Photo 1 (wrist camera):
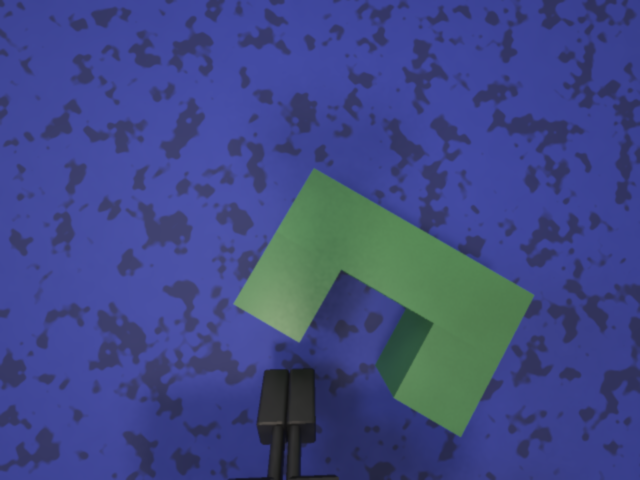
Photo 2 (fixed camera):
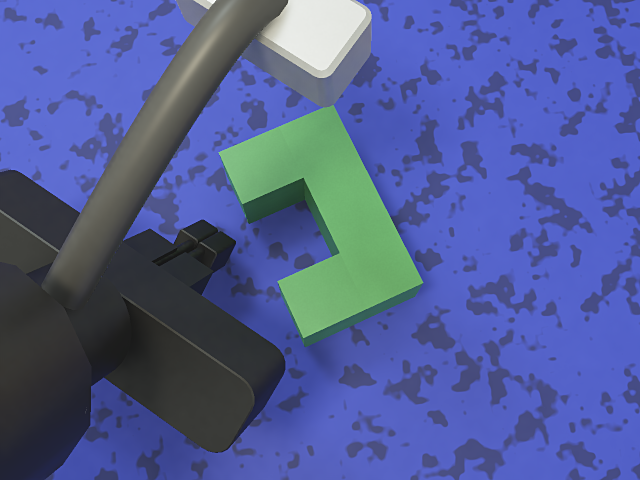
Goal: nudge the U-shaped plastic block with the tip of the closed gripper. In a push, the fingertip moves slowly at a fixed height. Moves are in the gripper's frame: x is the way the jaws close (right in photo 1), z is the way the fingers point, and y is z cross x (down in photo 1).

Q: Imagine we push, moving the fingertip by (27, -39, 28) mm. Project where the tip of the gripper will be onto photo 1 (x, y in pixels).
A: (356, 254)

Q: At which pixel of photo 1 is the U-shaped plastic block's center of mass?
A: (380, 286)

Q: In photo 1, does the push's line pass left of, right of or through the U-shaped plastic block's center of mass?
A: Left of it

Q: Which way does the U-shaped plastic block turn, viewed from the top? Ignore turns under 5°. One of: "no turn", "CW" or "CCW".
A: CW

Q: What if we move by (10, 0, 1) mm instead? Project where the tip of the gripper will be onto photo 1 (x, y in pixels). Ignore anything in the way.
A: (314, 376)
